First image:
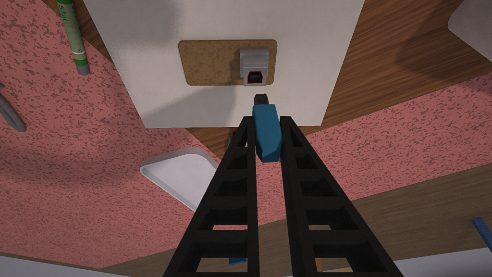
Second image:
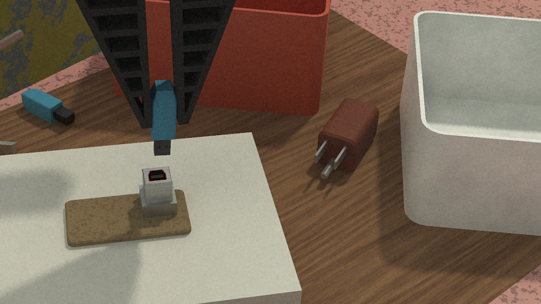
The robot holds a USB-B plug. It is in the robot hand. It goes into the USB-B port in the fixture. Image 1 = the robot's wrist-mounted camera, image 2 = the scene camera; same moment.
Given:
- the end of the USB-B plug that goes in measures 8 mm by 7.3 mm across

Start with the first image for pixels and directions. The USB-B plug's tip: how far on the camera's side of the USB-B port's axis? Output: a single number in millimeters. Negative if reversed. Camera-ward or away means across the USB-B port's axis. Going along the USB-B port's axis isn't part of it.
-2.3
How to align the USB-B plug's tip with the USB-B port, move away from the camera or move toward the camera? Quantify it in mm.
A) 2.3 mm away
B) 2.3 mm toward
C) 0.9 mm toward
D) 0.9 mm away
B
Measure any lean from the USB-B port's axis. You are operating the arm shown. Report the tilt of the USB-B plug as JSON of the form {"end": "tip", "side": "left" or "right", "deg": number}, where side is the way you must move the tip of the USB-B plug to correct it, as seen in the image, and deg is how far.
{"end": "tip", "side": "right", "deg": 3}
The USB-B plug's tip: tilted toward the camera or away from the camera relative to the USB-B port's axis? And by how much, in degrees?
0 deg
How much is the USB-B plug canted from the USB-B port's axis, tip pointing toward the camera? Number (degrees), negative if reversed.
0
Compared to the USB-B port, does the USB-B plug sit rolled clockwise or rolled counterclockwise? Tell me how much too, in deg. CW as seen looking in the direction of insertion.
0 deg
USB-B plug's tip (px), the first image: (260, 98)
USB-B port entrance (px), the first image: (255, 77)
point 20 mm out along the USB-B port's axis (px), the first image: (256, 98)
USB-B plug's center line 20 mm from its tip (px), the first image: (265, 123)
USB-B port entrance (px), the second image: (157, 175)
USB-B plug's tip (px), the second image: (161, 151)
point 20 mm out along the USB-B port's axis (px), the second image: (155, 145)
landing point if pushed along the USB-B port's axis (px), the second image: (162, 177)
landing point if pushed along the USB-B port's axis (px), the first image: (259, 80)
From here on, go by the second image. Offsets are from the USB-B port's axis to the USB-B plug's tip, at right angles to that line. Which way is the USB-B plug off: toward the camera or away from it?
Toward the camera, 1.8 mm.
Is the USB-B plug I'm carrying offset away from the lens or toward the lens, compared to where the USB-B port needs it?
It's offset toward the lens.
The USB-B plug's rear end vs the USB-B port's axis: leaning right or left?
right
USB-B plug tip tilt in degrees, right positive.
-3
